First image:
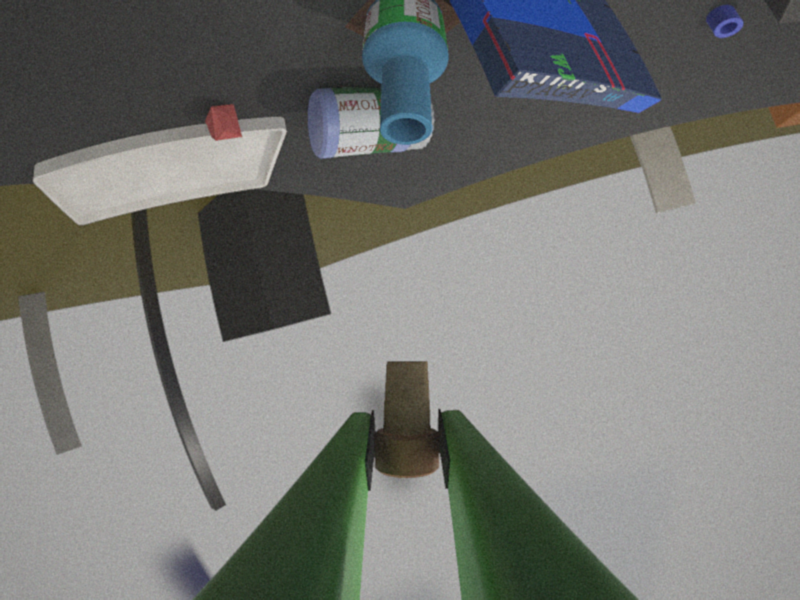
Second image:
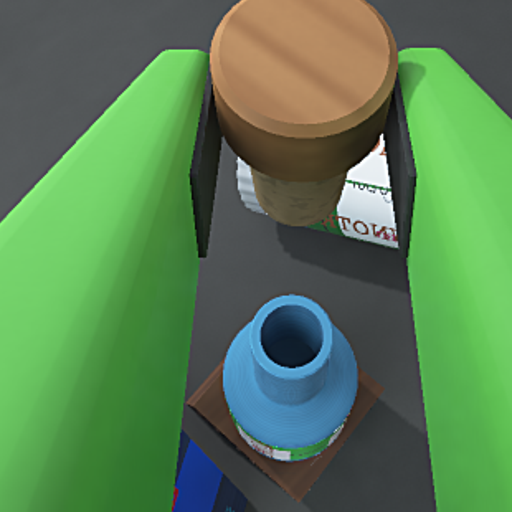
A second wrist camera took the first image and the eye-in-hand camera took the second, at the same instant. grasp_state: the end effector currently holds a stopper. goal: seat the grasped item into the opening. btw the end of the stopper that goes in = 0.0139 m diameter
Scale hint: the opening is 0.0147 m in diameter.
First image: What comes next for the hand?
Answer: It's lined up and straight, so push it straight in.
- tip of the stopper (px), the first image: (407, 361)
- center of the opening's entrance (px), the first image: (406, 130)
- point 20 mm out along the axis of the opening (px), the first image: (406, 175)
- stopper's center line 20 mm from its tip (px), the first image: (406, 427)
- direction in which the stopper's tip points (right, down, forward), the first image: [0.00, -0.98, 0.19]
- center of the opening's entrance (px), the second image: (291, 335)
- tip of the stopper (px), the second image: (298, 185)
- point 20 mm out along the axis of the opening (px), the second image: (292, 311)
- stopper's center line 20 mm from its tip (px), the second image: (301, 113)
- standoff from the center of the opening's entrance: 81.9 mm
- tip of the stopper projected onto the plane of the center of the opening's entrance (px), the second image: (292, 334)
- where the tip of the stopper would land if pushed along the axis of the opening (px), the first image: (405, 130)

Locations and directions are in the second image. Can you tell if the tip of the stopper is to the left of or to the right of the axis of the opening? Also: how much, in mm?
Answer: 0.1 mm right
